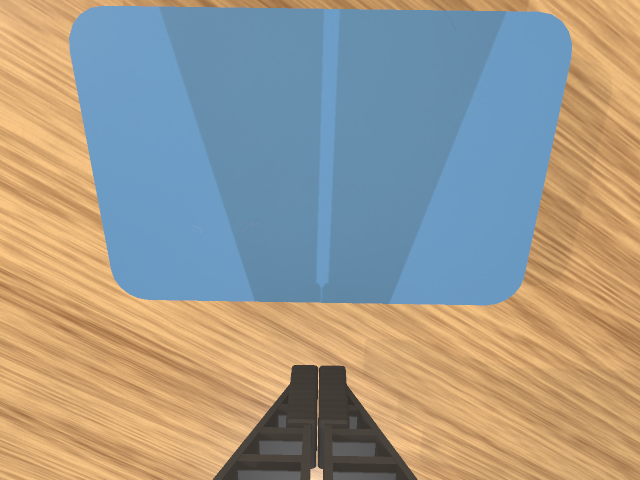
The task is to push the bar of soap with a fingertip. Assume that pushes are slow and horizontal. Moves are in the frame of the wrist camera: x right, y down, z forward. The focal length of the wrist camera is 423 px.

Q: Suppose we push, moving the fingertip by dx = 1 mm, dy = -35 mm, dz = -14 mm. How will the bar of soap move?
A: It slides along with almost no turn.

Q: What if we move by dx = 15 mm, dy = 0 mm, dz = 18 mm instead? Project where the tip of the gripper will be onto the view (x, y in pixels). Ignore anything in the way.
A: [369, 364]

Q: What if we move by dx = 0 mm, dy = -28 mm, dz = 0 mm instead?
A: [318, 270]

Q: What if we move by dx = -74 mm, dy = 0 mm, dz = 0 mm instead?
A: [14, 386]
